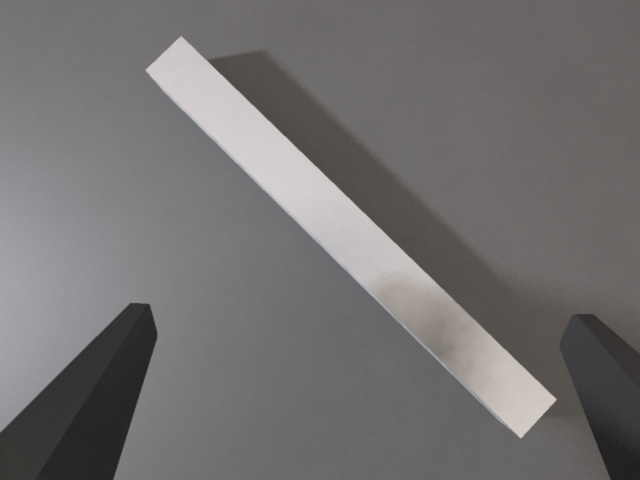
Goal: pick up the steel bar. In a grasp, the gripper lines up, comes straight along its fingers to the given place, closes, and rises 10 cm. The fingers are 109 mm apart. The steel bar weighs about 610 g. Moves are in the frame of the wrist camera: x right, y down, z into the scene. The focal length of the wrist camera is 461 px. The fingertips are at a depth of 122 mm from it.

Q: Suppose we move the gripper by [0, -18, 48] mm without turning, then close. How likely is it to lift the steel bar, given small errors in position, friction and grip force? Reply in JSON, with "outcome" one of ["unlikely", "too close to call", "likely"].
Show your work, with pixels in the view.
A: Open fingertips: [199, 248] and [496, 255]
Their height above the table: 21 mm
Way in: clear.
The fingers overlap it by 5 mm from their tips.
They meet a corner or a slope.
That's too steep for friction to hold.
Answer: {"outcome": "unlikely"}
